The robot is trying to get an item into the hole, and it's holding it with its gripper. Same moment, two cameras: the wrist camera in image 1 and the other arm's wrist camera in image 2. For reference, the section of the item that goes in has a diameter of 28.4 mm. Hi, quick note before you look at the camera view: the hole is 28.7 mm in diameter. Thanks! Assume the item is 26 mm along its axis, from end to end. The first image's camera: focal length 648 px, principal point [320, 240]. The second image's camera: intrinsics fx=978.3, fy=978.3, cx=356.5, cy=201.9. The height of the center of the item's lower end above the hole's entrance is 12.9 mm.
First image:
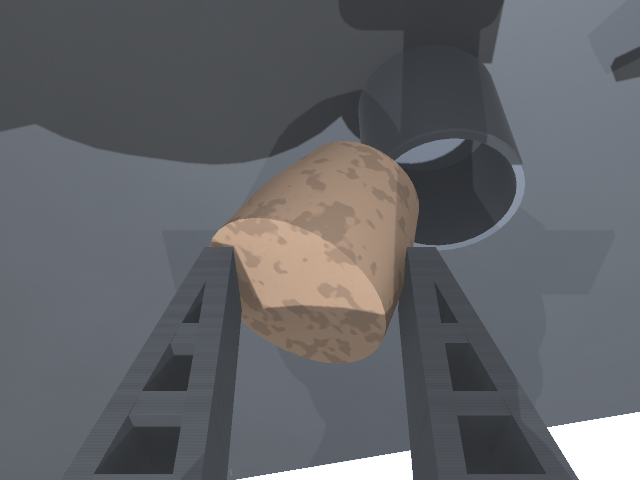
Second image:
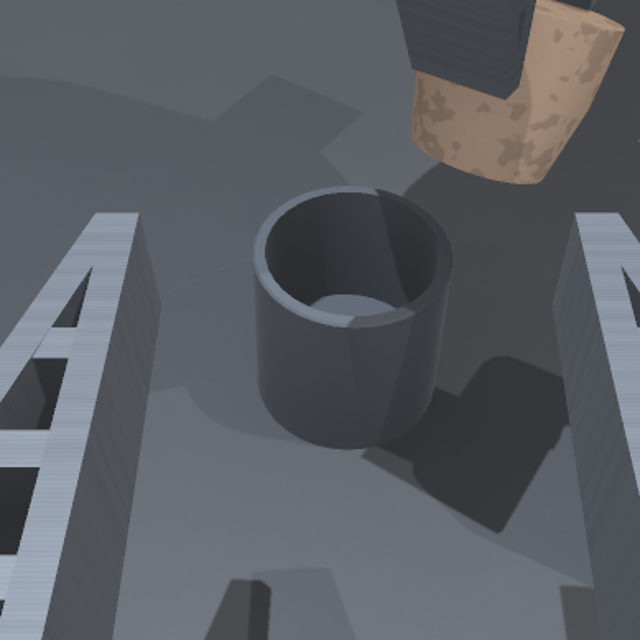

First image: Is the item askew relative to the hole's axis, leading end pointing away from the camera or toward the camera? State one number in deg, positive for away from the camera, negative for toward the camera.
6
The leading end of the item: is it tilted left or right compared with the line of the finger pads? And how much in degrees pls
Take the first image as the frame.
Right, 25°
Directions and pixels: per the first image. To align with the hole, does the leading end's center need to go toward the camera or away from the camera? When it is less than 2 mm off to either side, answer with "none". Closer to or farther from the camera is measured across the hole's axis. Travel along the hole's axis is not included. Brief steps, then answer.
The first image: leading end at [358, 195], hole at [445, 195]
The second image: leading end at [476, 155], hole at [352, 249]
Let g be the gap along the axis, d the offset away from the first image's camera, and s the offset to the right in the first image
s ≈ -16.2 mm
In the first image it looks -3.4 mm out along the axis: 0.67 g + 0.74 d + 0.07 s = -3.4
In the second image it looks 19.3 mm across the axis (right is positive): -0.94 d - 0.33 s = 19.3
Solving: g = 13.0 mm, d = -14.8 mm
Final answer: Away
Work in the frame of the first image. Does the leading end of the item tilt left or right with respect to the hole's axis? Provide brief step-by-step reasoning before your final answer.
Leading end at [358, 195]
20 mm back along its center line: [310, 269]
If it were straight, that would be at [363, 278]
The difference has a component of 51.7 px left
At about 6.31 px/mm, that's 51.7 / 6.31 = 8.2 mm
Its back end leans asin(8.2 / 20) = 24° that way, so its leading end points right
Final answer: Right
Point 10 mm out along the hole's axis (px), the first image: [452, 229]
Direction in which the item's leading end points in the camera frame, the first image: [0.42, -0.63, 0.65]
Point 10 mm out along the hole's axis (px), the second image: [355, 204]
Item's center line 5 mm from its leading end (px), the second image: [486, 126]
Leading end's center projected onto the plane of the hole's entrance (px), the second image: [467, 213]
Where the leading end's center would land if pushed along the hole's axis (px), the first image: [355, 151]
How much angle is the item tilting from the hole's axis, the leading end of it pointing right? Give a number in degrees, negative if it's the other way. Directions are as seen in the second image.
-11
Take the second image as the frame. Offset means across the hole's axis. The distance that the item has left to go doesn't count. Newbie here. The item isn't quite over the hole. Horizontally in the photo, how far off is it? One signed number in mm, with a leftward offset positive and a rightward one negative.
-18.4 mm
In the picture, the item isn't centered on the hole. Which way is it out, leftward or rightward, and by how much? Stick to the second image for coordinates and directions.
Rightward, 18.4 mm
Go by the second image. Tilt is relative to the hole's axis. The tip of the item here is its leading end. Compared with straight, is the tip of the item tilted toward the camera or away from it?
The tip is tilted 22° toward the camera.
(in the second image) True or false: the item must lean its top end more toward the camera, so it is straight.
True
